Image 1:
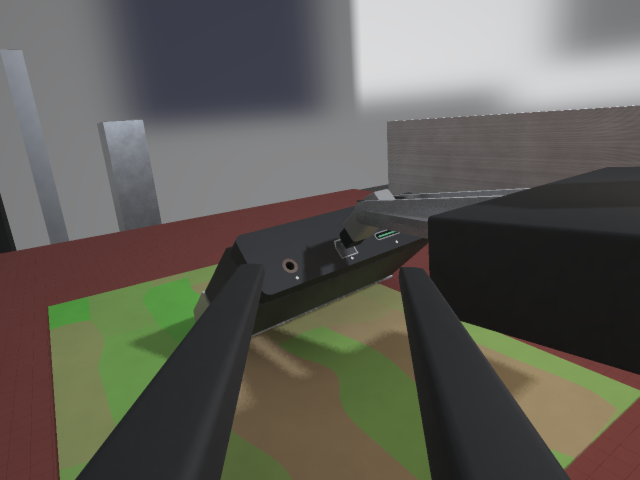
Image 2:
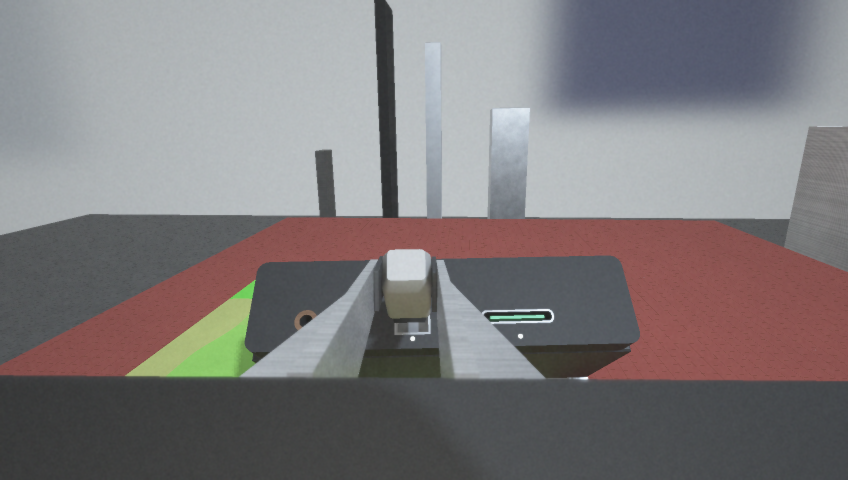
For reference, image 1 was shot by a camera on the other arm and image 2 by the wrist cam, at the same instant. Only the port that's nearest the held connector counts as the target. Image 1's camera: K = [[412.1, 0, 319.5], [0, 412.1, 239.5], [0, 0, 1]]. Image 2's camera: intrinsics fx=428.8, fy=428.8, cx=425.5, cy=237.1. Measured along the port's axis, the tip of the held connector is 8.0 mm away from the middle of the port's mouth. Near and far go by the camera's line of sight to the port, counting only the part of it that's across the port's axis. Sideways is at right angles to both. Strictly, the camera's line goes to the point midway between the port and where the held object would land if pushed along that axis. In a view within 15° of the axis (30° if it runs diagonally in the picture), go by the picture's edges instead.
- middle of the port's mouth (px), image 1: (345, 247)
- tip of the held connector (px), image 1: (348, 239)
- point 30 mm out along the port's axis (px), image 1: (367, 222)
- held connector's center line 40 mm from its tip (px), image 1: (381, 203)
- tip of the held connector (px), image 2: (409, 309)
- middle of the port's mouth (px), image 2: (412, 318)
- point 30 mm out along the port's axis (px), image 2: (411, 293)
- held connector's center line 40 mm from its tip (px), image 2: (406, 271)
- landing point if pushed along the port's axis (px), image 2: (410, 315)
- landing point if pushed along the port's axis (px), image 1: (342, 246)

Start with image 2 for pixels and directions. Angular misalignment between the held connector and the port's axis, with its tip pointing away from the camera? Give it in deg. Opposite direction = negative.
0

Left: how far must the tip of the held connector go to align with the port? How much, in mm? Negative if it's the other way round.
-0.9

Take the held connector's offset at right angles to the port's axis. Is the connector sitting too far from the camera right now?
Yes

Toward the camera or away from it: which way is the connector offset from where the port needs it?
Away
